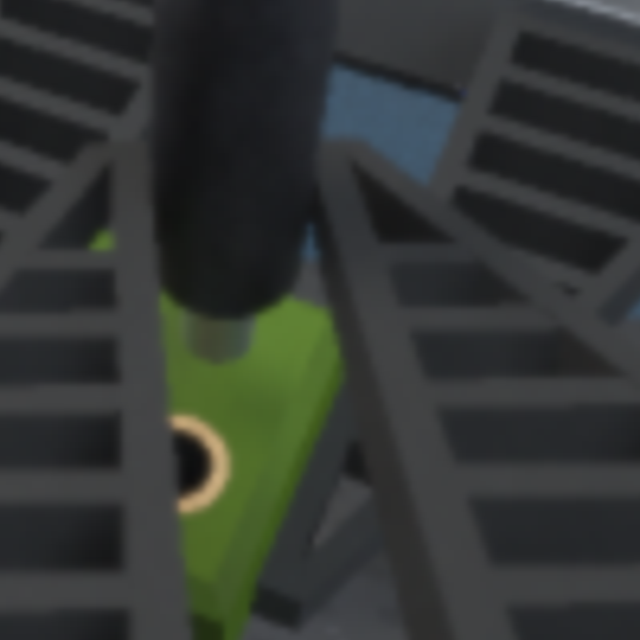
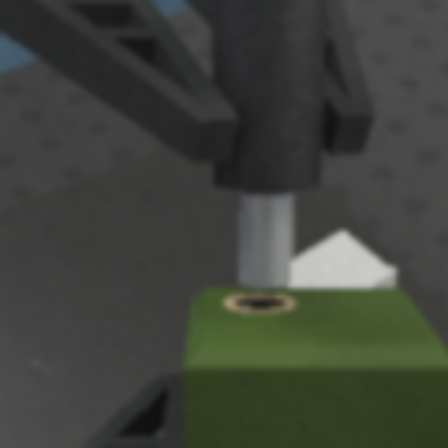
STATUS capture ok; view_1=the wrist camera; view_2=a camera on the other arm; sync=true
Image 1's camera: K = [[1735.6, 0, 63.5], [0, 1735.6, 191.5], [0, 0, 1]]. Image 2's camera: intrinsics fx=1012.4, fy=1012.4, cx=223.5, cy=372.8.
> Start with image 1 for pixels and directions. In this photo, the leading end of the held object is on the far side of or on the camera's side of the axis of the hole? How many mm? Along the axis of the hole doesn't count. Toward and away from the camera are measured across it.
Far side, 9.0 mm

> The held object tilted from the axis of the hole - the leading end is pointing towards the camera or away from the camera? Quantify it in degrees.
0°
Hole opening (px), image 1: (172, 463)
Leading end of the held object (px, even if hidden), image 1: (217, 339)
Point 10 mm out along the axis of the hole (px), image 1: (176, 394)
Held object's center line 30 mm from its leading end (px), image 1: (240, 78)
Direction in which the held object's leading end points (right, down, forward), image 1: [0.02, 0.61, 0.79]
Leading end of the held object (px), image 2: (265, 289)
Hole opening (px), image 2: (259, 303)
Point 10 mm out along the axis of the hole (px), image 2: (260, 216)
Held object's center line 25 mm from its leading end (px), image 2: (268, 40)
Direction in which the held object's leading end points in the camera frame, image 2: [0.00, 0.95, 0.31]
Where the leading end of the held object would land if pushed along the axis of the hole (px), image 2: (265, 324)
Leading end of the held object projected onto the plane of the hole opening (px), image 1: (214, 365)

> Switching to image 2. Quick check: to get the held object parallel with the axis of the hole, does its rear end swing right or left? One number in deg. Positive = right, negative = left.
0

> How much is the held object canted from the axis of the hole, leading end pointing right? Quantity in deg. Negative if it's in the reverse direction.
0
